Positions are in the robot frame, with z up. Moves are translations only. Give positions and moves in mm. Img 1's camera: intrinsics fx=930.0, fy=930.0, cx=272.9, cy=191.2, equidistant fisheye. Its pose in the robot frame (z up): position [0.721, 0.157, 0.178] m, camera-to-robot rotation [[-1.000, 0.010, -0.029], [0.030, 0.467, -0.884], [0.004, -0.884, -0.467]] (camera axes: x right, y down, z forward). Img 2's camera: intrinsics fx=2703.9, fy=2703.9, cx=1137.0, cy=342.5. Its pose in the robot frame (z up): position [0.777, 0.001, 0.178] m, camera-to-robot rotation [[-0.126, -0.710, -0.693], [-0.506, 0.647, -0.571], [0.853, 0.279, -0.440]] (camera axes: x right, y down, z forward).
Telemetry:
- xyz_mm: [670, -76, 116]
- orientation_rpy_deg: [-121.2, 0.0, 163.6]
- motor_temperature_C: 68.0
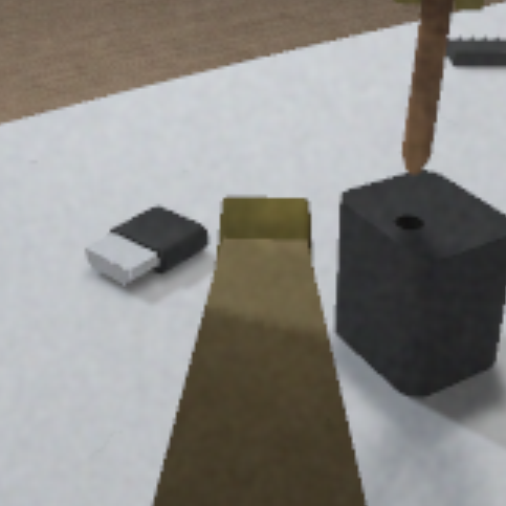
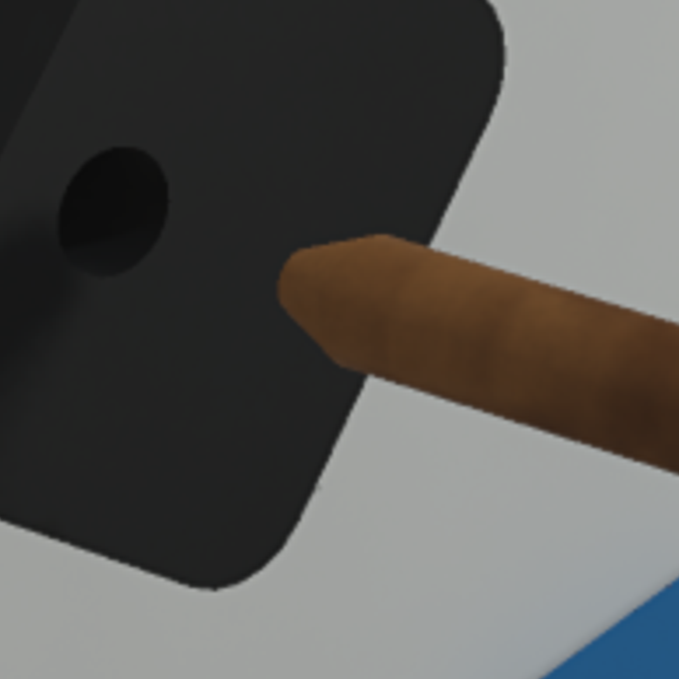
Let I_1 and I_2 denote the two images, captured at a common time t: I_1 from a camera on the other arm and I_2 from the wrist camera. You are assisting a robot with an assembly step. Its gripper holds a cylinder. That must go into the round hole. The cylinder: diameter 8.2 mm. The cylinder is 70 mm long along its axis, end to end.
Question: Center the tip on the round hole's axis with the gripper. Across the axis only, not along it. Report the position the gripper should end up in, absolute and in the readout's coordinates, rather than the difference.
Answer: [670, -76, 116]

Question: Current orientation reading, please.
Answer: [-121.2, 0.0, 163.6]
